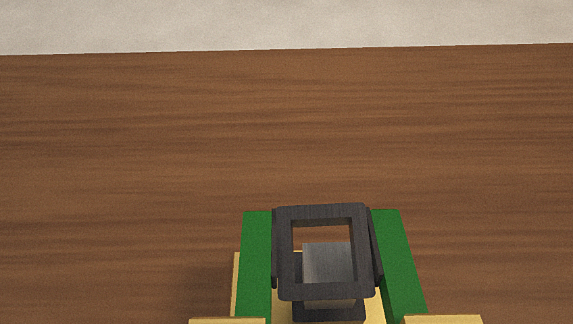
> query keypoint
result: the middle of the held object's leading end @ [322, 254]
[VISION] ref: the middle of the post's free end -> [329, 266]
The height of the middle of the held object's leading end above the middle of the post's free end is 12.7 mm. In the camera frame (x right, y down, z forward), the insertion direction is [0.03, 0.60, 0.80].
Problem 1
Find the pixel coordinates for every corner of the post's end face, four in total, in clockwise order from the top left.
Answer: [302, 243], [352, 241], [359, 292], [304, 293]
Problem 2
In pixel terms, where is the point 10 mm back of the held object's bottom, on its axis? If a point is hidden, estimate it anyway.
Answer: [322, 250]
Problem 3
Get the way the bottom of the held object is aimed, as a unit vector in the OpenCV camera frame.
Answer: [0.08, 0.38, 0.92]
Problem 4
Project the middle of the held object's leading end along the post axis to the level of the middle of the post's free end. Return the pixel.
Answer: [320, 267]
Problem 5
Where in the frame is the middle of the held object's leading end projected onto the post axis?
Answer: [332, 253]
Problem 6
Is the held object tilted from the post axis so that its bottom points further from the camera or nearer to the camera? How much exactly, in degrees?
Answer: 14.9° further
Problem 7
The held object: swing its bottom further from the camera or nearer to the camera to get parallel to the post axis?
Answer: Nearer
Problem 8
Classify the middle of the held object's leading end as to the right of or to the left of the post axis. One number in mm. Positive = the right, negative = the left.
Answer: -3
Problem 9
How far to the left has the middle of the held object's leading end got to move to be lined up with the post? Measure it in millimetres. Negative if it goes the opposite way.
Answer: -3
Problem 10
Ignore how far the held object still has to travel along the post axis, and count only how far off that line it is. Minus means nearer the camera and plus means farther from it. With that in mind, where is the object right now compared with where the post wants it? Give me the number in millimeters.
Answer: -1 mm
